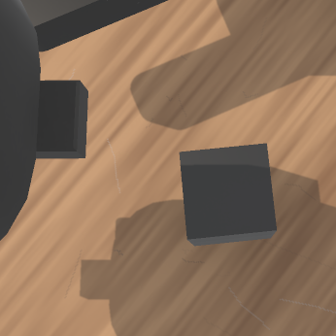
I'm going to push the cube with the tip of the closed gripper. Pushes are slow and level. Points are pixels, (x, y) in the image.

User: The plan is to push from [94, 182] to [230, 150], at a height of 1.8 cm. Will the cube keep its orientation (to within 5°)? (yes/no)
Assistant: no
